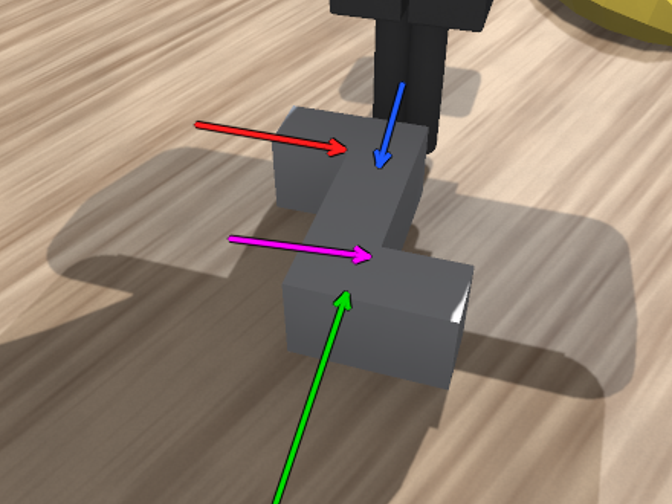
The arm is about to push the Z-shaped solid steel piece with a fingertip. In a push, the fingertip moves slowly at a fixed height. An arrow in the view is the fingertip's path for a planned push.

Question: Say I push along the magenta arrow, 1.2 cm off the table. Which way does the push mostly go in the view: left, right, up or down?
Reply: right

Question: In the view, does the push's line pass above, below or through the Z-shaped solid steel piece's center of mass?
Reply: Below it

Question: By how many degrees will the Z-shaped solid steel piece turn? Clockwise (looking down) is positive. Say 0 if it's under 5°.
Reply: -28
